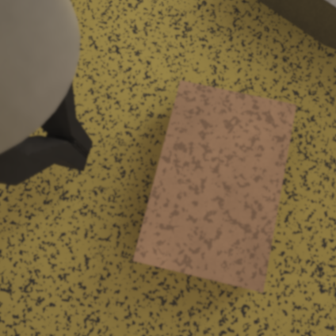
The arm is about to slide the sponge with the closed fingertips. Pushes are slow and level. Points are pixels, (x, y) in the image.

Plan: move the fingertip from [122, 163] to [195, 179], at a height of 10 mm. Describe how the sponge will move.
It slides along with almost no turn.
